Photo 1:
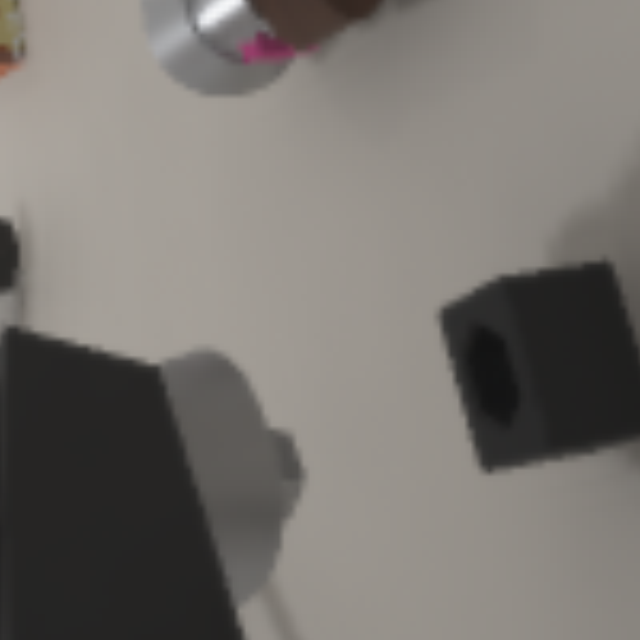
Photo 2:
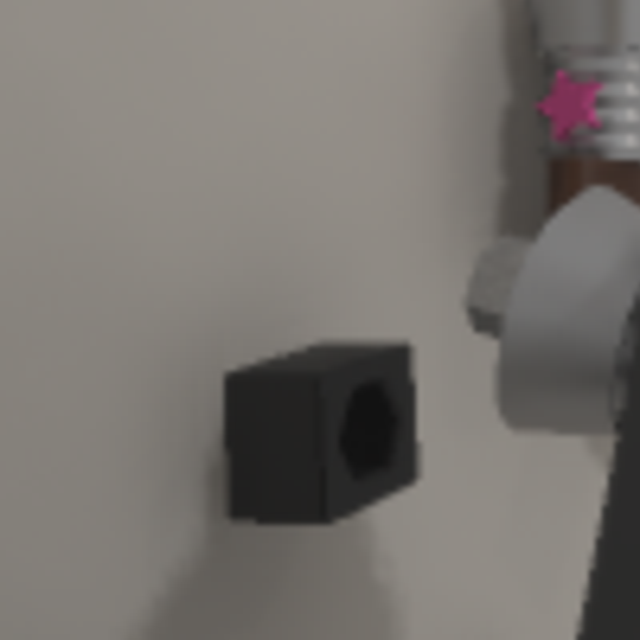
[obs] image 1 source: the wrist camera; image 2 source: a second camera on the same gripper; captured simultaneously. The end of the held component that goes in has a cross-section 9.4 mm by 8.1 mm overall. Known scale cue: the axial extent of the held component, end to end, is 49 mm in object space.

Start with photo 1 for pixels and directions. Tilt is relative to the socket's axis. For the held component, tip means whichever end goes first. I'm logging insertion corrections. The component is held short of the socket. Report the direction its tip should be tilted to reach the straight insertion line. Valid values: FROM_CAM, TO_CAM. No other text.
TO_CAM
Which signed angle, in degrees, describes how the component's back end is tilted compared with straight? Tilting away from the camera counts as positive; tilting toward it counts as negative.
-17°
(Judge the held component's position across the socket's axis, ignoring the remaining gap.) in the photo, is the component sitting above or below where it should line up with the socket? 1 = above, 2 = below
2
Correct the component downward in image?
No
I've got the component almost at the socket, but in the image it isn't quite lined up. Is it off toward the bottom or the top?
bottom
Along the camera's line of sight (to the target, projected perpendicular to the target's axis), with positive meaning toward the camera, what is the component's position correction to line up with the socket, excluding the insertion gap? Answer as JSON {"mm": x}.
{"mm": 14.5}
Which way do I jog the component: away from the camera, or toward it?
toward
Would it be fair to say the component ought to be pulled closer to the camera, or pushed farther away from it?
pulled
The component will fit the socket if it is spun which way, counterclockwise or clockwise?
clockwise
